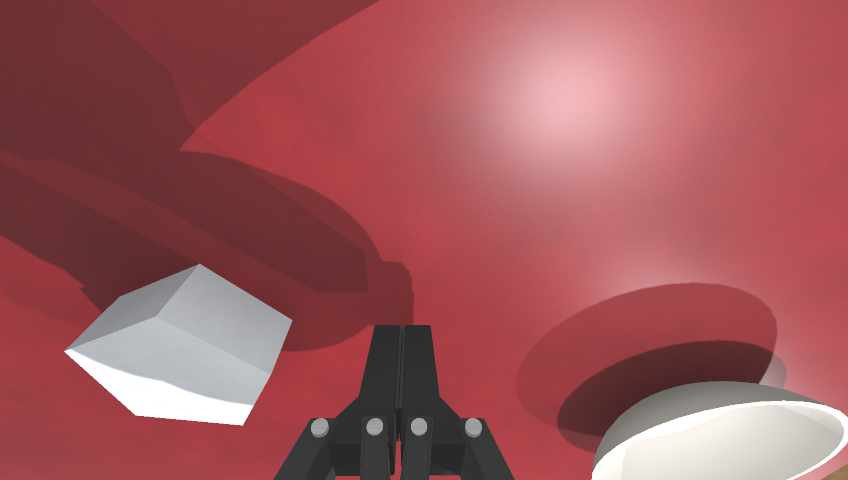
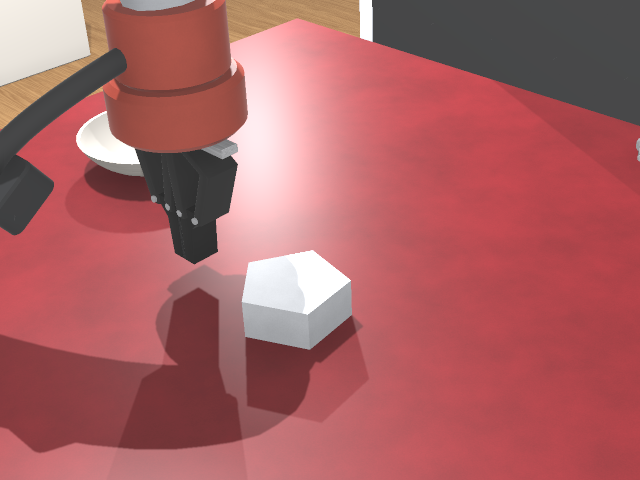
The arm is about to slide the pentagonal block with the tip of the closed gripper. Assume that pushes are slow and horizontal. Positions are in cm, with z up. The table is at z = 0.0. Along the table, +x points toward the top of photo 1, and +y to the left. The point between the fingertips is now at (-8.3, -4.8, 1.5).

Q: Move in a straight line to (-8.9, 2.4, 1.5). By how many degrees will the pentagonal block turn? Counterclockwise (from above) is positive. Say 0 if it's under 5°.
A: 0
